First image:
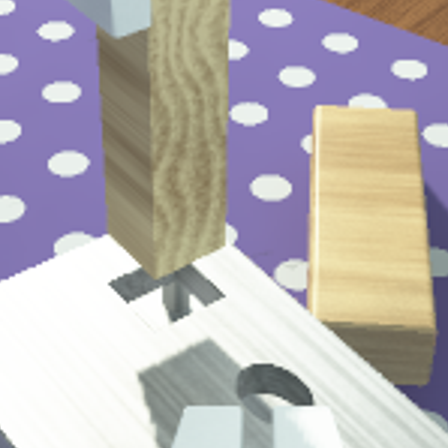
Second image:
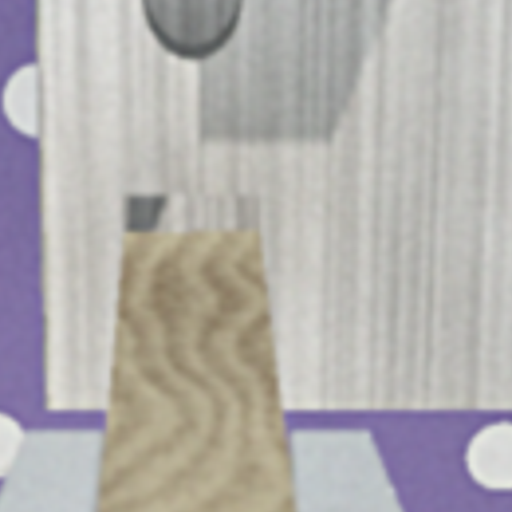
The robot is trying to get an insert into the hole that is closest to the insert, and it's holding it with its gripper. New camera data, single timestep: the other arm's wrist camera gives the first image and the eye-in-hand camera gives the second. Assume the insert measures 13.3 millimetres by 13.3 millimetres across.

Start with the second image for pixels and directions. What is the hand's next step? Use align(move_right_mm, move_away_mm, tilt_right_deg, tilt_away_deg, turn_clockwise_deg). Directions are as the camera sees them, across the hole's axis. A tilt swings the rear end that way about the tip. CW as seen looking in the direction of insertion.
align(0.1, 0.2, -1, 0, 0)
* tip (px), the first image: [166, 240]
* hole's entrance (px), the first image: [166, 289]
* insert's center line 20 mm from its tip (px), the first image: [164, 137]
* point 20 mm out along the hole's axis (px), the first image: [165, 192]
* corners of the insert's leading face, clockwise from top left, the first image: [107, 234], [176, 203], [225, 246], [155, 280]
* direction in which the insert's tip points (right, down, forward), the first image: [-0.03, 0.81, 0.59]
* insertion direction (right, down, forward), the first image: [-0.03, 0.81, 0.59]
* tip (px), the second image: [191, 295]
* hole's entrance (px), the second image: [192, 258]
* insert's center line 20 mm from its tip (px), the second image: [193, 381]
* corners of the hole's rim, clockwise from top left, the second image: [126, 196], [258, 196], [257, 319], [127, 319]
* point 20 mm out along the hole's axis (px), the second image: [192, 335]
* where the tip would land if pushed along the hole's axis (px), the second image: [192, 257]
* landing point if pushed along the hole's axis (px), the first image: [166, 289]
